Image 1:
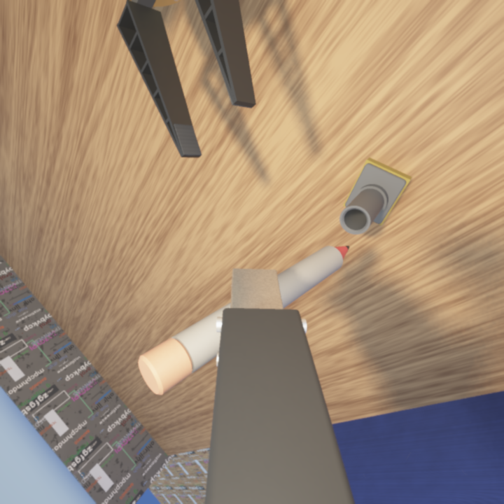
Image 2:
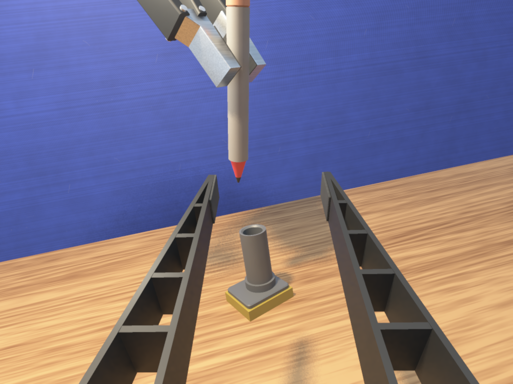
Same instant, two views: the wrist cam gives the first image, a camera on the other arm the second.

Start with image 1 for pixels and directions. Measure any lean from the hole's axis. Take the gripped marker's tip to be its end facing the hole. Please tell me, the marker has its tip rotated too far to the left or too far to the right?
Too far to the right.
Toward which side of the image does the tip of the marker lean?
Right
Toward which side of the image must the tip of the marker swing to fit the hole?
Left
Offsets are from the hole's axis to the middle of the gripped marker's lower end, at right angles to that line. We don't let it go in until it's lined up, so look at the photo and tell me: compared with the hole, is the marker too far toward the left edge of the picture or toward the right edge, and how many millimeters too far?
Toward the right edge, 8 mm
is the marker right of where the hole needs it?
yes
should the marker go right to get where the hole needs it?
no
